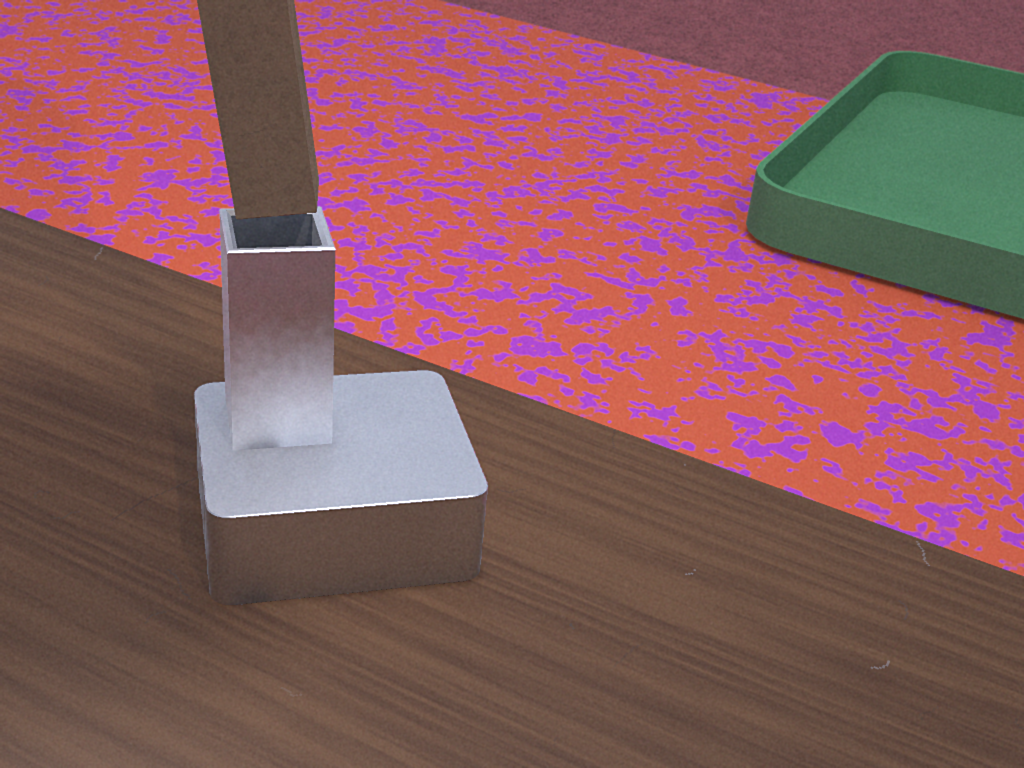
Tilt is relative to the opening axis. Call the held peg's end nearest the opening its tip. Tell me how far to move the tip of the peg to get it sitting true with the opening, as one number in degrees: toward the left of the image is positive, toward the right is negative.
8°
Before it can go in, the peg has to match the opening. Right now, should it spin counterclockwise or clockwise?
counterclockwise
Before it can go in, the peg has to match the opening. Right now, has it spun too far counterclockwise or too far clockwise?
clockwise
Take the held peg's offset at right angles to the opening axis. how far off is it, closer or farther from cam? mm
farther, 2 mm
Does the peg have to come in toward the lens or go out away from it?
in
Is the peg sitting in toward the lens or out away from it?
out
